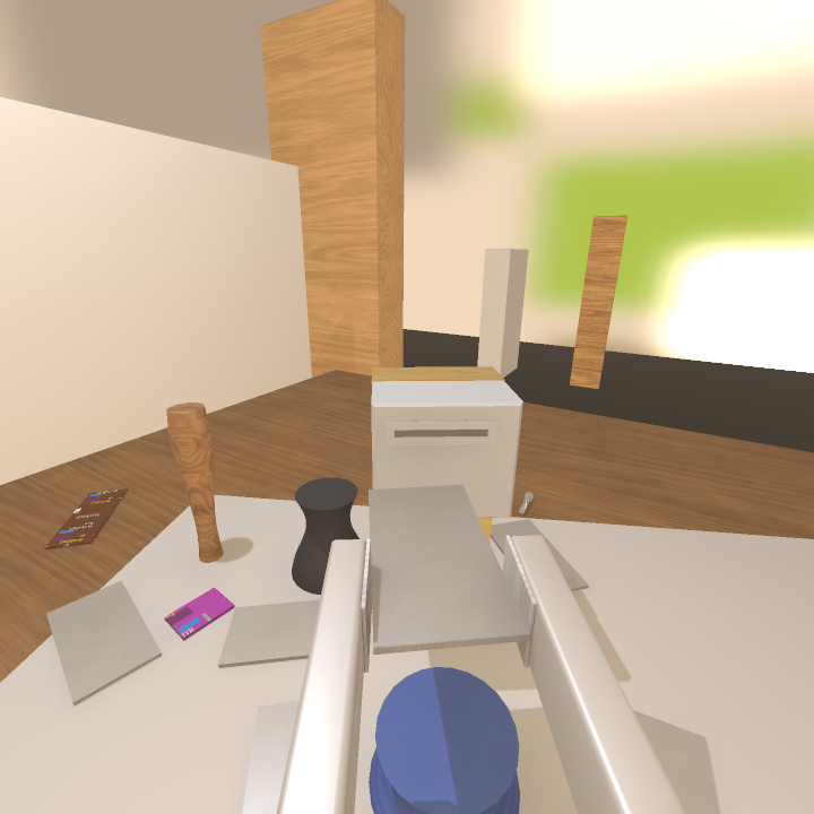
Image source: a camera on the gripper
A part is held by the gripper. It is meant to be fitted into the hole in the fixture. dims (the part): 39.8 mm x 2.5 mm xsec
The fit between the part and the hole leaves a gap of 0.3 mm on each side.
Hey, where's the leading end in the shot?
[415, 489]
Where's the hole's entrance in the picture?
[441, 433]
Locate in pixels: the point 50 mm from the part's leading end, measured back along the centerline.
[435, 569]
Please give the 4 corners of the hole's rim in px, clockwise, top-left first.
[394, 431], [488, 429], [487, 436], [394, 437]
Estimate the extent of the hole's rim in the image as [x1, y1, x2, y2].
[394, 429, 488, 437]
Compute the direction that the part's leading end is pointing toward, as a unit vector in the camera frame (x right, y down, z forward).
[-0.10, -0.31, 0.94]
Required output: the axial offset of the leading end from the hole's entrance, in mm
11 mm
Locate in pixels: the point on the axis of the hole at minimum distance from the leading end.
[445, 444]
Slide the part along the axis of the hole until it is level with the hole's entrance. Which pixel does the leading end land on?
[414, 476]
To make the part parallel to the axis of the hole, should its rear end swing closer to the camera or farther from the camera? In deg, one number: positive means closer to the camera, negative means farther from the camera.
-1
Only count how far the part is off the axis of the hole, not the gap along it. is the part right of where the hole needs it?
no
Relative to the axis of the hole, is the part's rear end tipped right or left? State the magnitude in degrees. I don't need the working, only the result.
right, 3°
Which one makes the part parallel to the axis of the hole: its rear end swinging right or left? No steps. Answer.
left
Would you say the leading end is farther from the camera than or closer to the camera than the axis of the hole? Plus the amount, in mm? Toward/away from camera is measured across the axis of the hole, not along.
farther, 17 mm
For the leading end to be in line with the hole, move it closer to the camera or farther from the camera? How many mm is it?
closer, 17 mm
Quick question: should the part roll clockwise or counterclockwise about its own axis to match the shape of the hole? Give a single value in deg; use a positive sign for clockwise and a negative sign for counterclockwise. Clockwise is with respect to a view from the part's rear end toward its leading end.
1
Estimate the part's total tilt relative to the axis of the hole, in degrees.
3°
